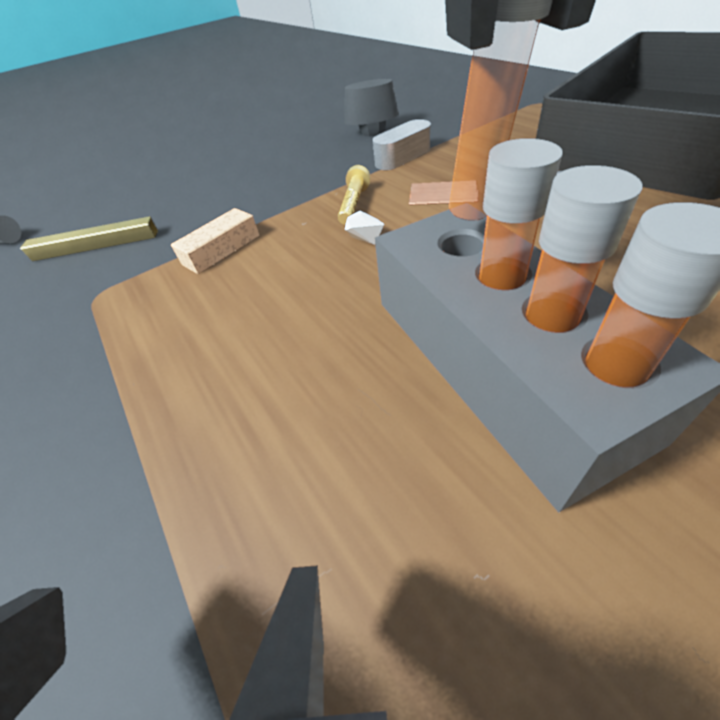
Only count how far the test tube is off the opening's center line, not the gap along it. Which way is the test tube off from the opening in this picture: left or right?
right

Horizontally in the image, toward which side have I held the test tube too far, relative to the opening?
The right.

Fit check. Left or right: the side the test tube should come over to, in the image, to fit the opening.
Left

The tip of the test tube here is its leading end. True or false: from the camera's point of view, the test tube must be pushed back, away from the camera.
False

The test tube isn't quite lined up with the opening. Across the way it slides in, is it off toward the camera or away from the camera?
away

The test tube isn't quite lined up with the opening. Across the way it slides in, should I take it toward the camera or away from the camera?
toward

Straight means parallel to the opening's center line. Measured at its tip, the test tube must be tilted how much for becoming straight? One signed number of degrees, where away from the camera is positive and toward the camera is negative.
-4°

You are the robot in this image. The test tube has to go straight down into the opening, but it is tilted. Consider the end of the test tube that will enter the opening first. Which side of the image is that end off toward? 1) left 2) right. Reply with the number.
1

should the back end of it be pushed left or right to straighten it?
left

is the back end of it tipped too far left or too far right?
right
